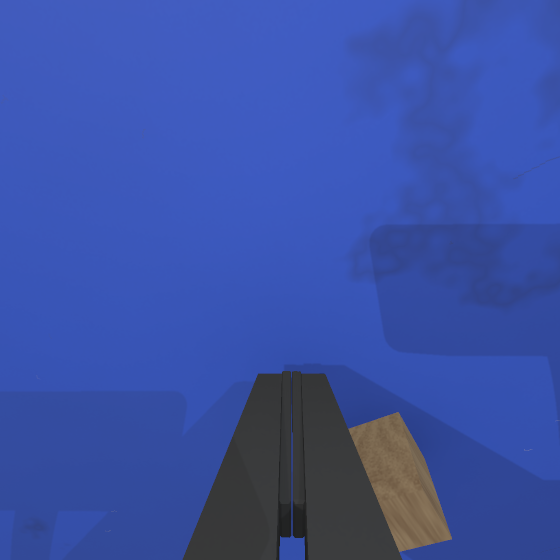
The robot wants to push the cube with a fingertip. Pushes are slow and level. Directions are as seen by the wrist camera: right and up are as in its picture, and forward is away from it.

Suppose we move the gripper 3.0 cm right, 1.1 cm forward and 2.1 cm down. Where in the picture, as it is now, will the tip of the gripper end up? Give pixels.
(395, 449)

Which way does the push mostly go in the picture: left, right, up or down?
right

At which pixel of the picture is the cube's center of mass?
(383, 484)

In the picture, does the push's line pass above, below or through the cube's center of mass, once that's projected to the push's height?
Above it

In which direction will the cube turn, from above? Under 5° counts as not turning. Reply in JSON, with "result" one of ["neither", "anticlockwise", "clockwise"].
{"result": "clockwise"}
